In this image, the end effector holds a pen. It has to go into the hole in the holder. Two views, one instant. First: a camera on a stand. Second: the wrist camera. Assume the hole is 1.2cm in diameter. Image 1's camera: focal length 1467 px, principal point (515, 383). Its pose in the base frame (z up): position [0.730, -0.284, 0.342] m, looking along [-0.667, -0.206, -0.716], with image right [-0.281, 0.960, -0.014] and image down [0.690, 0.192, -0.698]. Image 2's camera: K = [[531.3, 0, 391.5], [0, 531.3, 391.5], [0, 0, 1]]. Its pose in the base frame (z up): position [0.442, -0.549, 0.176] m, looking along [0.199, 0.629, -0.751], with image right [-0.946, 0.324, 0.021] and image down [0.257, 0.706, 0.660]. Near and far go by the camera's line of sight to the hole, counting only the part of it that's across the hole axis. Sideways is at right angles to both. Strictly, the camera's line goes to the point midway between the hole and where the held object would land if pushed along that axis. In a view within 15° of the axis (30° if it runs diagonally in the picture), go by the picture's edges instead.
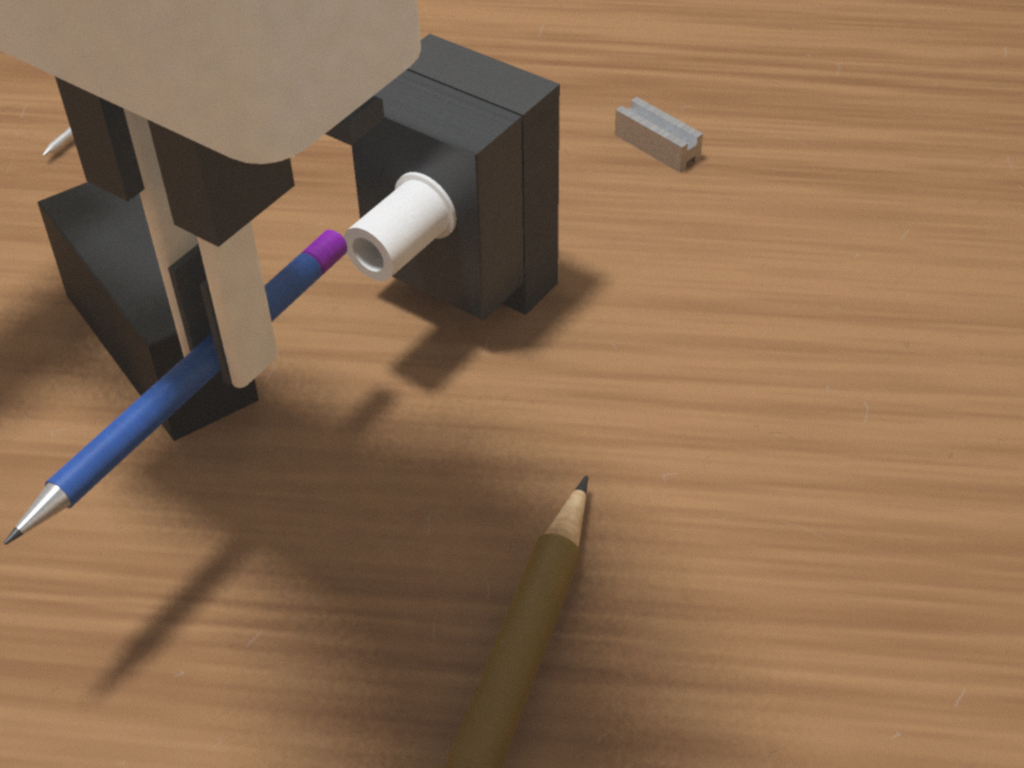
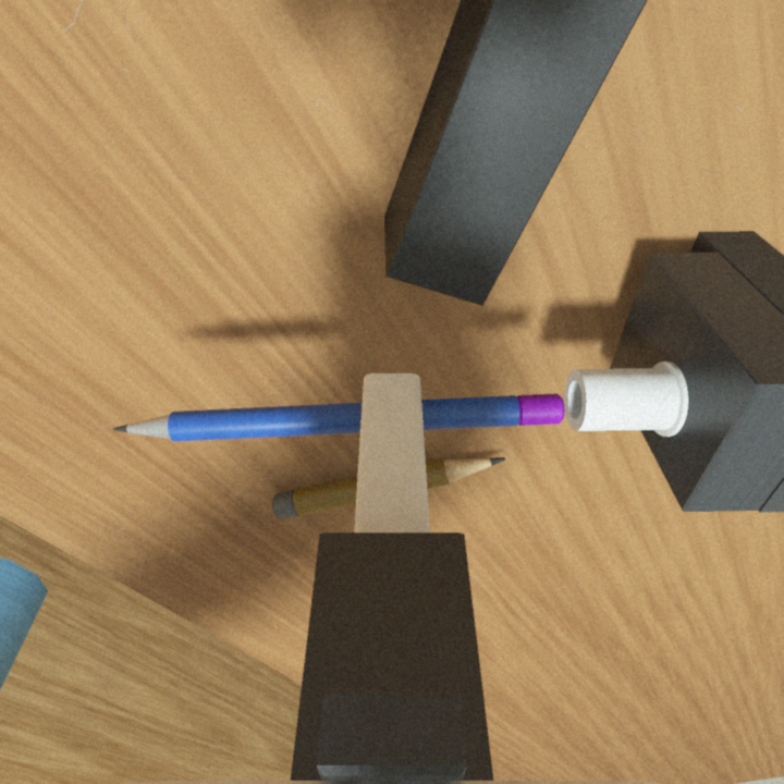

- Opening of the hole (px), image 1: (368, 254)
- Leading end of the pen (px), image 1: (337, 240)
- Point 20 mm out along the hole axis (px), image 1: (324, 291)
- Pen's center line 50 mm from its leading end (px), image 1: (226, 341)
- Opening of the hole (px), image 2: (574, 400)
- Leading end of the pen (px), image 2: (561, 408)
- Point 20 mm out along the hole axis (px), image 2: (510, 401)
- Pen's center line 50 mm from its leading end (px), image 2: (390, 416)
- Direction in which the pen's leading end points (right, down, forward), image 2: [1.00, -0.05, -0.02]
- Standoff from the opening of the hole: 7.5 mm
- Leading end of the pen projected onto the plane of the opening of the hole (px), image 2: (586, 408)
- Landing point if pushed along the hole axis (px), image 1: (353, 227)

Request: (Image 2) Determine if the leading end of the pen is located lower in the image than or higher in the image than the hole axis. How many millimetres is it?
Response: Lower, 2.5 mm

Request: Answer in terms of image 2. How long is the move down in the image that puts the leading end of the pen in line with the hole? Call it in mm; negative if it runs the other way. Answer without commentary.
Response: -2.5

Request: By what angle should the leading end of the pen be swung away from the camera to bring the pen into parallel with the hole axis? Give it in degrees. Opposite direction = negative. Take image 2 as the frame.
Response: 2

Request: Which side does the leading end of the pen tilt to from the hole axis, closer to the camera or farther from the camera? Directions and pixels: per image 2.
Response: Closer

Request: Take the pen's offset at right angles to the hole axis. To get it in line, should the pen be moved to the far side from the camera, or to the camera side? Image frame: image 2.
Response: To the far side from the camera, 9.4 mm.

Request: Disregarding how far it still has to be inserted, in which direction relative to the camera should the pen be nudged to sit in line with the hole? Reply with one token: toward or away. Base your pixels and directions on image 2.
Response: away

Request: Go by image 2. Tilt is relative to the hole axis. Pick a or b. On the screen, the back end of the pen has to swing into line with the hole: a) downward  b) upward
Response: b

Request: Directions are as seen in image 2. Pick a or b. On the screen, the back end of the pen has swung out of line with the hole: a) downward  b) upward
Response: a
